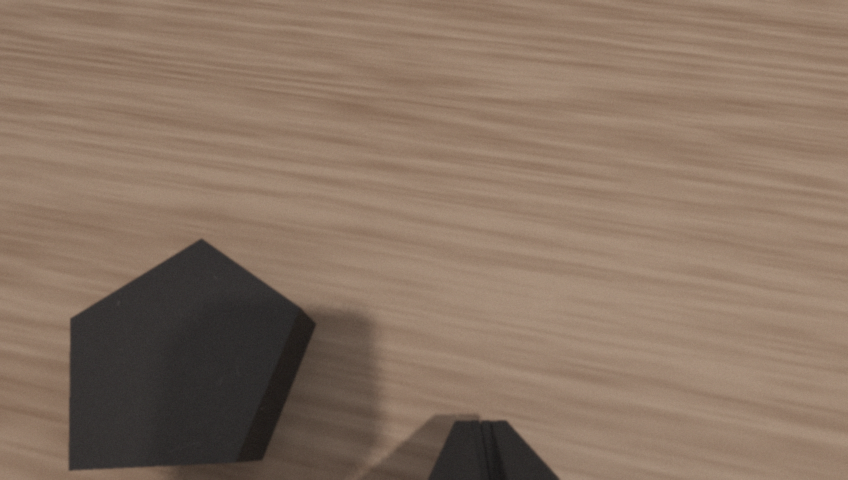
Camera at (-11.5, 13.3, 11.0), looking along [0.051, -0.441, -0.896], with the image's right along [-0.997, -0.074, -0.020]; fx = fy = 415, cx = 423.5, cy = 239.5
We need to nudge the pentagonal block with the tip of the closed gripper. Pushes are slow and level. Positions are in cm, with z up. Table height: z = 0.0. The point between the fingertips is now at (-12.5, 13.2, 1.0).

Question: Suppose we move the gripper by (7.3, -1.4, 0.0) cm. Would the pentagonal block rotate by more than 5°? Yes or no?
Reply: No

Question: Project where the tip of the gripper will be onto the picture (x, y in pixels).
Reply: (177, 351)

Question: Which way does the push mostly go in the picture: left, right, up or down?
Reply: left

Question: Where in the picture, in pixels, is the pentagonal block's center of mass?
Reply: (194, 357)

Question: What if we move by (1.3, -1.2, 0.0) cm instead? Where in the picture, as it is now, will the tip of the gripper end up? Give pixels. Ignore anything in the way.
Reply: (423, 379)

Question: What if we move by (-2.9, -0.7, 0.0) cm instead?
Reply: (612, 417)
